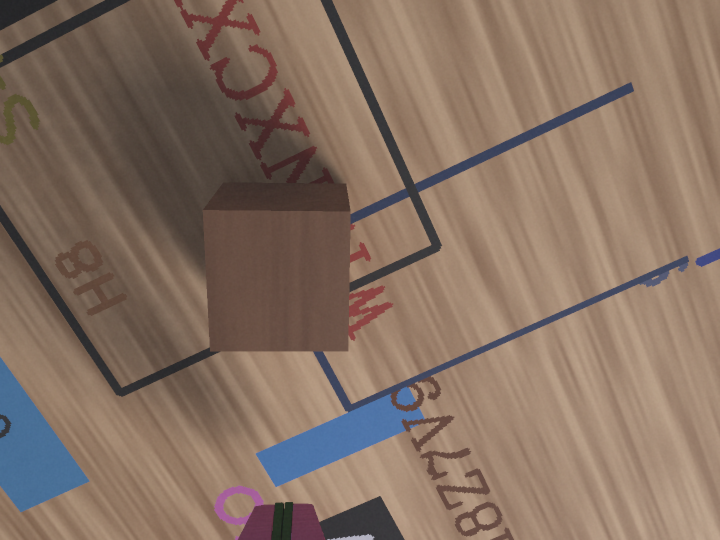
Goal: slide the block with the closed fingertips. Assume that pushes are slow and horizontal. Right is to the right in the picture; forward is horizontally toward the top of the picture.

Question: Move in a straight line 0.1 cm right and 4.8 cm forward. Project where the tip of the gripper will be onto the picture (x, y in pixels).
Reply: [282, 297]

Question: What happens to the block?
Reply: It slides along with almost no turn.
